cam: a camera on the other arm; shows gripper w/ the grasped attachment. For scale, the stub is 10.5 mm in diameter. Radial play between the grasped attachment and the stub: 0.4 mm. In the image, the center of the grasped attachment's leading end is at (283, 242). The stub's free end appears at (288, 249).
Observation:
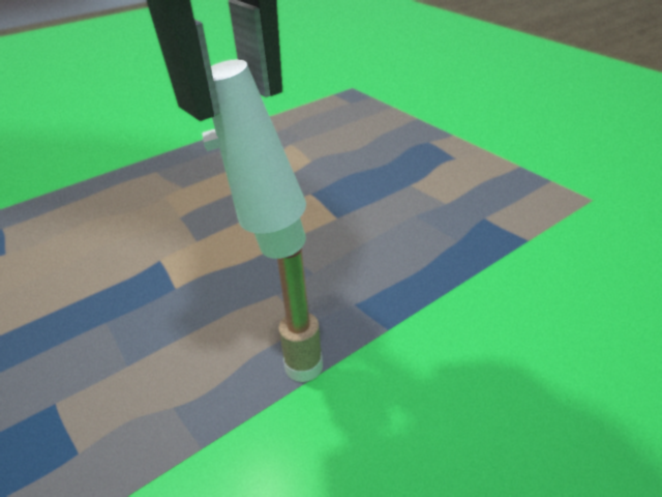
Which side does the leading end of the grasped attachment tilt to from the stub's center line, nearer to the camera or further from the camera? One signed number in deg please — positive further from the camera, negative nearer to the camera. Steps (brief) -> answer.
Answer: If it were straight, the grasped attachment would be seen about 52° from end-on
It's seen about 52° from end-on
Its back end leans 52 - 52 = 0°
Answer: 0
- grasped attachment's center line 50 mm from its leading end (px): (245, 133)
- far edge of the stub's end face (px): (287, 241)
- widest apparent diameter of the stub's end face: 26 px
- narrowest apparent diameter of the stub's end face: 16 px
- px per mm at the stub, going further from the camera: 1.6
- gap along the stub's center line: 4.1 mm
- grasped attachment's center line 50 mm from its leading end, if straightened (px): (267, 128)
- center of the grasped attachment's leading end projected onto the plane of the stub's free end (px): (284, 250)
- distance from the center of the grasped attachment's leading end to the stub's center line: 2.0 mm
